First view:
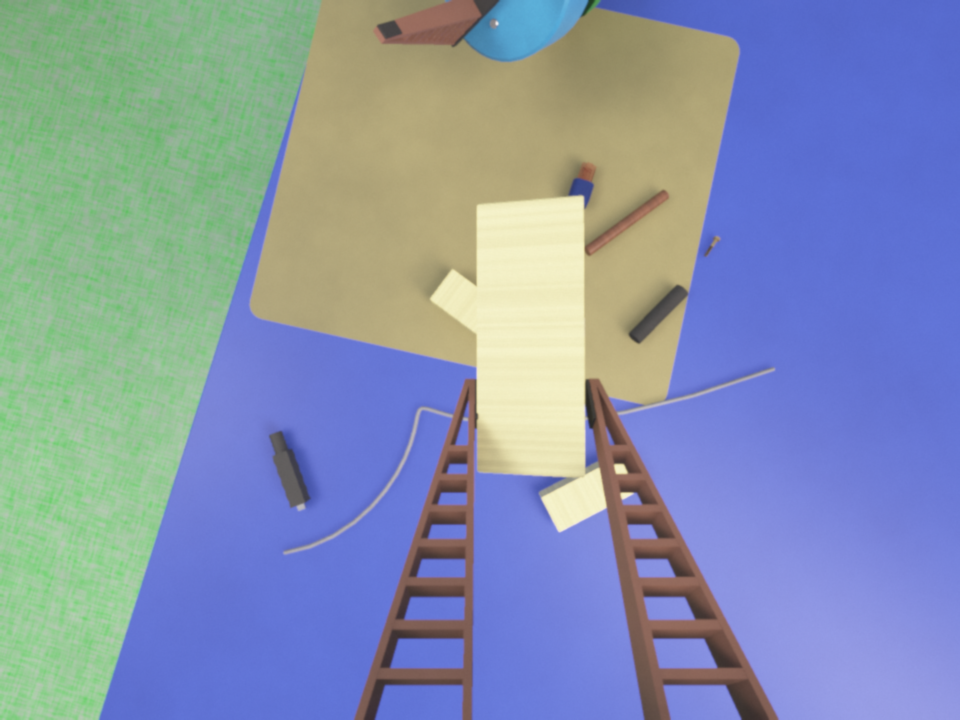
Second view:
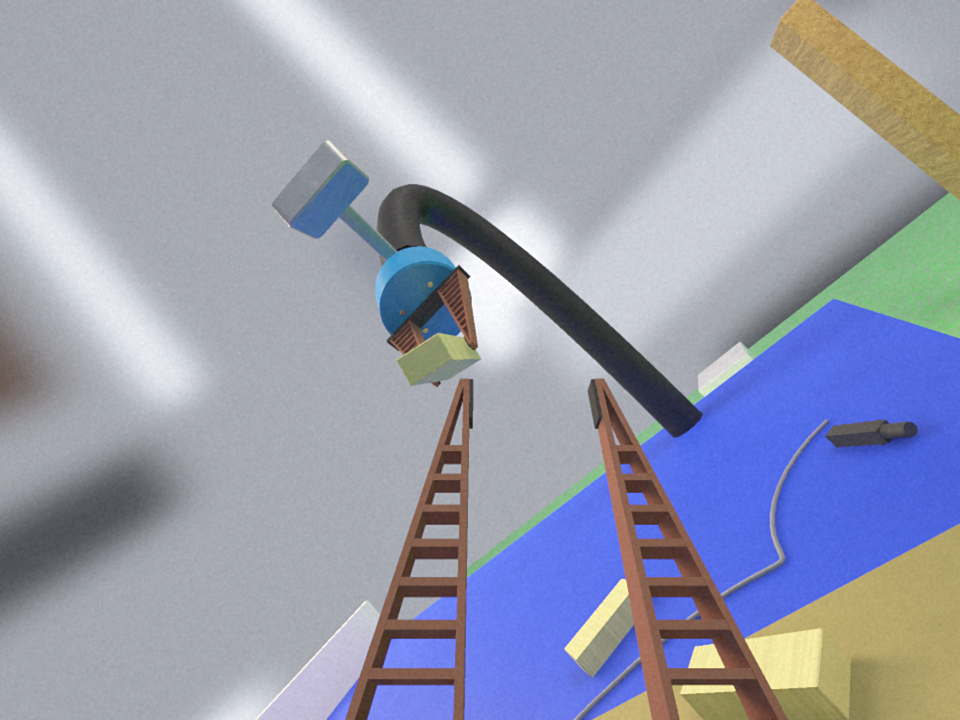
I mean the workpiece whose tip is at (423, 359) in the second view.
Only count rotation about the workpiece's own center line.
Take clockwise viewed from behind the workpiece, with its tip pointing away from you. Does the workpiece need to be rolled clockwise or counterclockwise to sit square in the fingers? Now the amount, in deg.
clockwise, 12.9°

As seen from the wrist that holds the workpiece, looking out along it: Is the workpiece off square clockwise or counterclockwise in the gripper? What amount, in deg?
counterclockwise, 12.9°

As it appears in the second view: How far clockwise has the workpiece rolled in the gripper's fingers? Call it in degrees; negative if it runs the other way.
12.9
